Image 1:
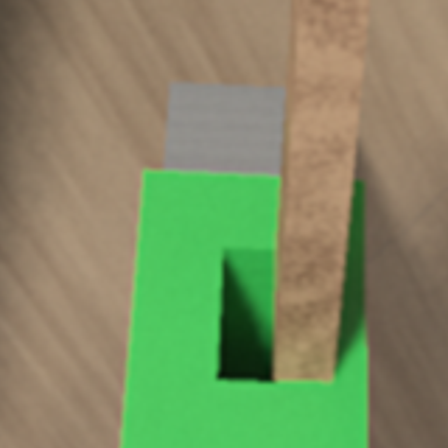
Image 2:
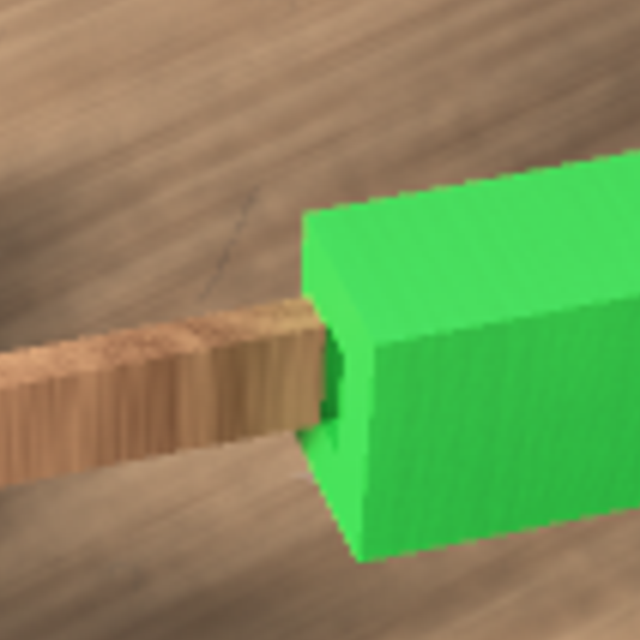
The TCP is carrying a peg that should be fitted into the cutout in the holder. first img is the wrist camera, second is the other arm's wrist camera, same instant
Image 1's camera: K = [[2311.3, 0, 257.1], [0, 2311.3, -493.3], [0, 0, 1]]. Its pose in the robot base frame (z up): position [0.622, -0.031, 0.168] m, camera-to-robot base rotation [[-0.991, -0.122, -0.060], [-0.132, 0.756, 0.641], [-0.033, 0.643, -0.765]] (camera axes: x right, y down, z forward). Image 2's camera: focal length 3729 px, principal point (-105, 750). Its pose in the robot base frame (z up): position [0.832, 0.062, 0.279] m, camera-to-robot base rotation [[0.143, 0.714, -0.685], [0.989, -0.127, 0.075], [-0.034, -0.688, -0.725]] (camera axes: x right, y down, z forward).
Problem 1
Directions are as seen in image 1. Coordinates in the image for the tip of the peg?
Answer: (303, 314)
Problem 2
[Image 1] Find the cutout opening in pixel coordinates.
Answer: (249, 313)
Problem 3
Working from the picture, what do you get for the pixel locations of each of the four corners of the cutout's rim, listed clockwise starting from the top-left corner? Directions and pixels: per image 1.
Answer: (222, 247), (280, 249), (277, 383), (215, 380)
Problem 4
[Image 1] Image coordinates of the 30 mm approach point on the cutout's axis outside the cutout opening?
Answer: (261, 68)
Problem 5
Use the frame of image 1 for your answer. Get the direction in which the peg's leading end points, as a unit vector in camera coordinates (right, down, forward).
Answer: [-0.03, 0.76, 0.64]
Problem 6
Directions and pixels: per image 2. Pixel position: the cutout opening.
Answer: (331, 389)
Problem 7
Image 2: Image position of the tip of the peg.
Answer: (314, 360)
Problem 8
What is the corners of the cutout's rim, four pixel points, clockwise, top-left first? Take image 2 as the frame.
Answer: (326, 322), (344, 356), (337, 456), (320, 422)
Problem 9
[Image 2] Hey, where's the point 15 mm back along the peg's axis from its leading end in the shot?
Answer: (141, 394)
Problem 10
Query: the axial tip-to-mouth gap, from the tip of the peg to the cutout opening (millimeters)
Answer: 0.1
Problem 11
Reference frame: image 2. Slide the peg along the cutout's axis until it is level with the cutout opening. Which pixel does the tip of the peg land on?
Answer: (316, 360)
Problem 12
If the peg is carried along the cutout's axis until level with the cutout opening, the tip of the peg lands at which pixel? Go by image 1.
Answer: (303, 315)
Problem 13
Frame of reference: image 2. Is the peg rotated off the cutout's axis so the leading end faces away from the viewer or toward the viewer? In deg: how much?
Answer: 0 degrees
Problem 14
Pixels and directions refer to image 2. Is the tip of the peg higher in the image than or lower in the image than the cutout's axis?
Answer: Higher
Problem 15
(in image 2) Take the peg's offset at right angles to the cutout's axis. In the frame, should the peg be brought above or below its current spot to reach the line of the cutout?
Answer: Below
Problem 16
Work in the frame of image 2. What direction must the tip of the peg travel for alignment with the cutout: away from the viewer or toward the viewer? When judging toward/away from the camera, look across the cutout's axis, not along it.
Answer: Toward
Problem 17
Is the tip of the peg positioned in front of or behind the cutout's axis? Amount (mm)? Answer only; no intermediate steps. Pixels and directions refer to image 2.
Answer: 3.0 mm behind
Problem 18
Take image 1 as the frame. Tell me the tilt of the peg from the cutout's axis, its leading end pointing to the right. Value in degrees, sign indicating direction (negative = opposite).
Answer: 0
